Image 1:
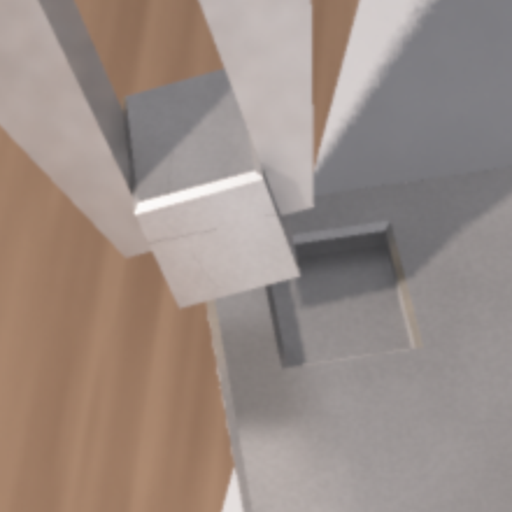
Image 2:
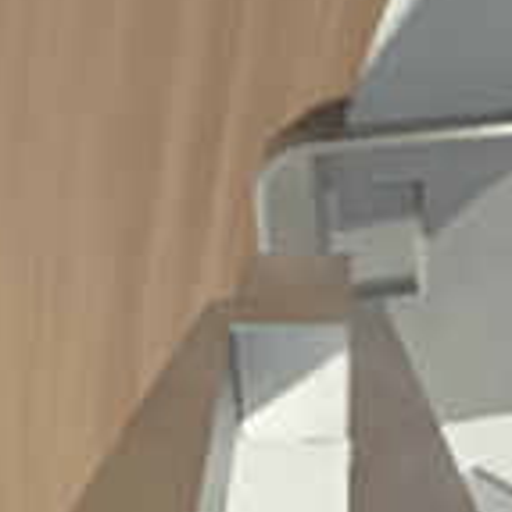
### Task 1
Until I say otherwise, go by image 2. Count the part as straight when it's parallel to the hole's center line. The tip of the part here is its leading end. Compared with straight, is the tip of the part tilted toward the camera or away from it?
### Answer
The tip is tilted 3.2° away from the camera.
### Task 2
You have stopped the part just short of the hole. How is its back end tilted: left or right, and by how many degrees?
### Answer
Left, 11.0°
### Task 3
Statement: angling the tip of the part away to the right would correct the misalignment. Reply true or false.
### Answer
false
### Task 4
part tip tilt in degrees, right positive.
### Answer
11.0
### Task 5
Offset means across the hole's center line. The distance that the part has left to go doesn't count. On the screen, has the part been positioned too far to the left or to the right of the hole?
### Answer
It has been positioned too far to the left.
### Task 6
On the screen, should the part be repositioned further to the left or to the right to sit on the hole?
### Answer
It should be repositioned further to the right.
